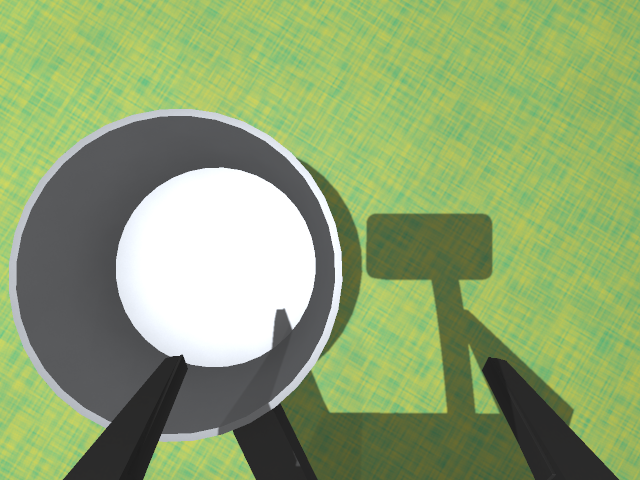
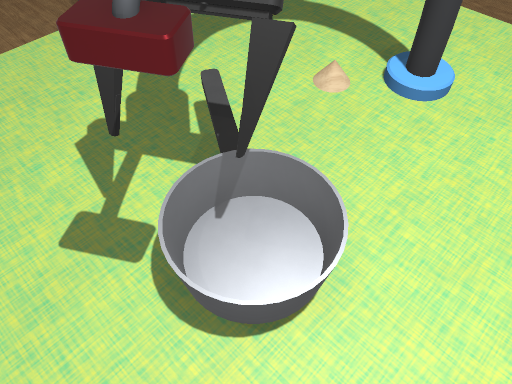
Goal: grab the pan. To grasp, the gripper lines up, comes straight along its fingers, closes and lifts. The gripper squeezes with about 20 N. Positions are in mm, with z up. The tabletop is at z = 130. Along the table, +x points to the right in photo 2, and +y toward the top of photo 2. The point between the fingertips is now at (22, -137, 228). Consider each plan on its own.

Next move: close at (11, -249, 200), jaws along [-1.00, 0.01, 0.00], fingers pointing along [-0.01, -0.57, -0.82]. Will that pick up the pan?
No

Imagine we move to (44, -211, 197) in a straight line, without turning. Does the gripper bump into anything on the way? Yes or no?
No

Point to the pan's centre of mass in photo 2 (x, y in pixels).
(251, 232)
